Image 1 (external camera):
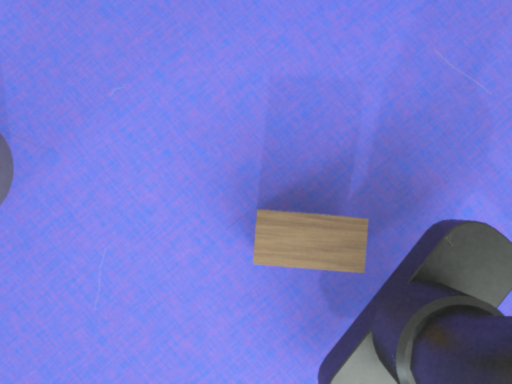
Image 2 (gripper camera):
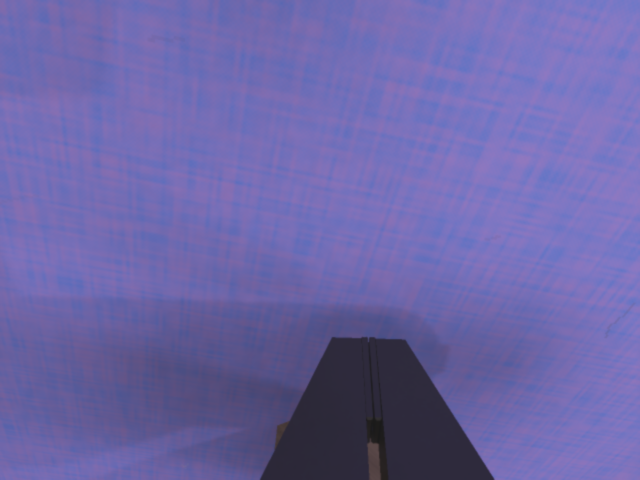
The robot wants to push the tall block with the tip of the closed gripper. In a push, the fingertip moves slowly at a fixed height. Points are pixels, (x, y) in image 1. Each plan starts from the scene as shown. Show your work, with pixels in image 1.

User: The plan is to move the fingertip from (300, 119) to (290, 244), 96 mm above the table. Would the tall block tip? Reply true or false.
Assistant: Center of mass: (303, 236)
The push is 96 mm up, and the edge of the base is 14 mm past the center of mass.
Tipping takes table friction over about 0.1, and most tables have more.
Answer: true

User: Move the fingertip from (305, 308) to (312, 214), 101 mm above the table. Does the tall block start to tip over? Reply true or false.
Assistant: Center of mass: (303, 236)
The push is 101 mm up, and the edge of the base is 13 mm past the center of mass.
Tipping takes table friction over about 0.1, and most tables have more.
Answer: true
